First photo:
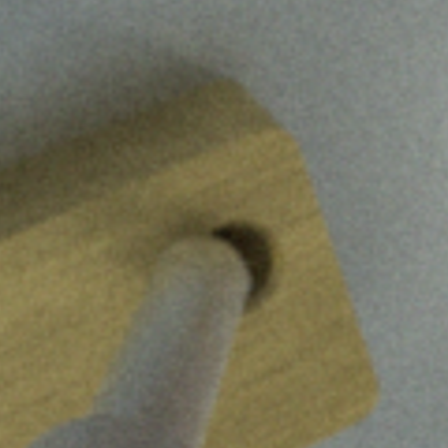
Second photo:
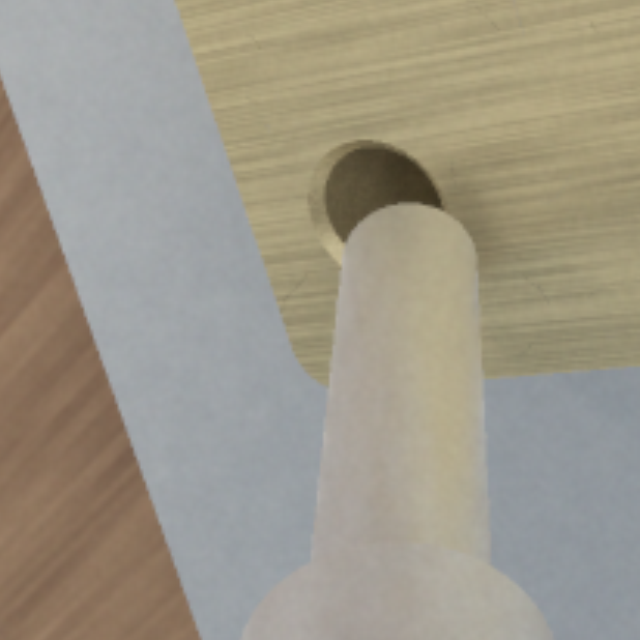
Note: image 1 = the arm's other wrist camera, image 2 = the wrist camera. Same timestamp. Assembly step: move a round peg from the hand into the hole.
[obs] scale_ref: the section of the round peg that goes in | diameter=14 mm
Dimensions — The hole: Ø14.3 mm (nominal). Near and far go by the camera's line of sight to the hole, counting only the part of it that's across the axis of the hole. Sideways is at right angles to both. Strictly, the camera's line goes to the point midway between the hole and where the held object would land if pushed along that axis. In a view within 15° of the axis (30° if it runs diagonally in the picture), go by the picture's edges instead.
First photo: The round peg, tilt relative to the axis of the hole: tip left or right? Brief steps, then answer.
Tip at (203, 274)
30 mm back along its center line: (165, 374)
If it were straight, that would be at (260, 374)
The difference has a component of 81.3 px left
At about 7.99 px/mm, that's 81.3 / 7.99 = 10.2 mm
Its back end leans asin(10.2 / 30) = 20° that way, so its tip points right
=> right
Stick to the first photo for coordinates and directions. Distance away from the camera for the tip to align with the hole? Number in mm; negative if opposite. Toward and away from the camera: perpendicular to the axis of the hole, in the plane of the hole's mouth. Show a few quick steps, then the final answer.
The first photo: tip at (203, 274), hole at (231, 271)
The second photo: tip at (409, 255), hole at (378, 213)
Let g be the gap along the axis, d the offset away from the first photo's camera, and s the offset to the right in the first photo
s ≈ -3.9 mm
In the first photo it looks -1.8 mm out along the axis: 0.5 g + 0.86 d + 0.02 s = -1.8
In the second photo it looks 0.6 mm out along the axis: 0.59 g - 0.3 d + 0.75 s = 0.6
Solving: g = 3.8 mm, d = -4.2 mm
=> 4.2
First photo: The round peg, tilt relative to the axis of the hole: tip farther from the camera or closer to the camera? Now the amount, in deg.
13° farther
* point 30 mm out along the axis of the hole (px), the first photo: (290, 366)
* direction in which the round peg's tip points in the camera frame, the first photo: [0.03, -0.24, 0.97]
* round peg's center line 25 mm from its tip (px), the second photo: (405, 395)
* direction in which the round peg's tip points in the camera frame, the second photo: [0.00, -0.31, 0.95]
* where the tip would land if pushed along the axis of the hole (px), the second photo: (424, 239)
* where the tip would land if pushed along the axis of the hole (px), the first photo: (197, 264)
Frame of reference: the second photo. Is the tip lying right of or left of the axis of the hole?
right
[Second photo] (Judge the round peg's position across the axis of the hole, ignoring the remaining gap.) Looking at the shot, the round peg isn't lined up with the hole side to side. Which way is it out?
Right
